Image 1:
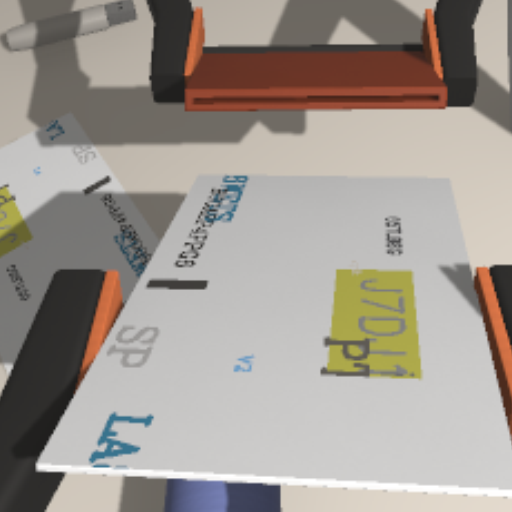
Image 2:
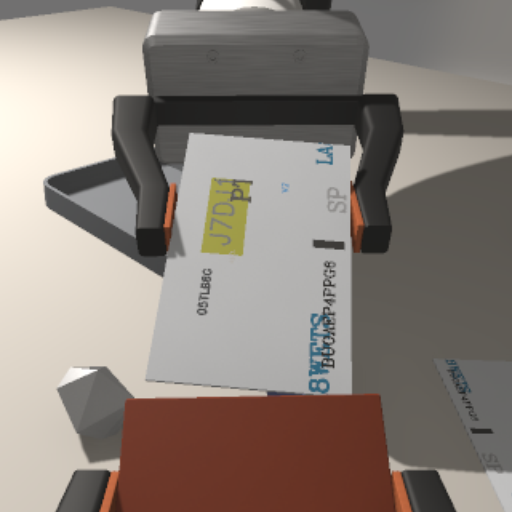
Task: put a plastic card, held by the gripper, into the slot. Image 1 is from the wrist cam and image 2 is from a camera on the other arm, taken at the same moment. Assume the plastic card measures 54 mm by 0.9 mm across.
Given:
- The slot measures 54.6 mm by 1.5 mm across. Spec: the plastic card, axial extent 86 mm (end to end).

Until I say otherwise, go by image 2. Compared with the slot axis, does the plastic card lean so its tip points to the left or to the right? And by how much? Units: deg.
left, 6°

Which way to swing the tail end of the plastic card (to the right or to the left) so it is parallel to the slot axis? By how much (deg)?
left, 6°

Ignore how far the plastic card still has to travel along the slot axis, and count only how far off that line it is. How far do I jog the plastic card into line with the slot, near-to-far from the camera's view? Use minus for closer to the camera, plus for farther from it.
-15.3 mm

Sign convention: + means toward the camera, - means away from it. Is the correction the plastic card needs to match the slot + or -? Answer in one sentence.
The correction is +.

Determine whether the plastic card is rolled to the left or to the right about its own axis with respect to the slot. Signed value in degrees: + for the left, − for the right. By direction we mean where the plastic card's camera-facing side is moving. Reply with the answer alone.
-1

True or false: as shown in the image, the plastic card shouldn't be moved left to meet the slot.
True

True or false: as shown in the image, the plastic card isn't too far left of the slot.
False

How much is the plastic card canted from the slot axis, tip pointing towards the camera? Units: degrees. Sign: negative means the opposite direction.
1

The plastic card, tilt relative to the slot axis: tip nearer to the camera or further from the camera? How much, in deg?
nearer, 1°

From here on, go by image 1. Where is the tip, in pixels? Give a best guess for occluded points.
(322, 177)

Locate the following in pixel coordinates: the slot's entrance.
(315, 99)

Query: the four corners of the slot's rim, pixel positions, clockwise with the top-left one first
(195, 97), (435, 94), (435, 101), (196, 104)

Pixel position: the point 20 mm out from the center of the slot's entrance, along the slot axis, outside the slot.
(318, 128)

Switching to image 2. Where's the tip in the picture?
(248, 389)

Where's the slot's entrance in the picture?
(253, 398)

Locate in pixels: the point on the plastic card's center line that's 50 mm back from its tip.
(261, 229)

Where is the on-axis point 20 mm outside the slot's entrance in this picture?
(251, 319)

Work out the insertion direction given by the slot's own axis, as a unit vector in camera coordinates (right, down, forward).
[0.02, 0.87, -0.50]

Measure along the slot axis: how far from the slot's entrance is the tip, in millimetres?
6.8 mm

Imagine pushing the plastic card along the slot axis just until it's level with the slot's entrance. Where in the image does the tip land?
(248, 415)

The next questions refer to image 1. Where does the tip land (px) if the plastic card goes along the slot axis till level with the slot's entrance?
(320, 166)
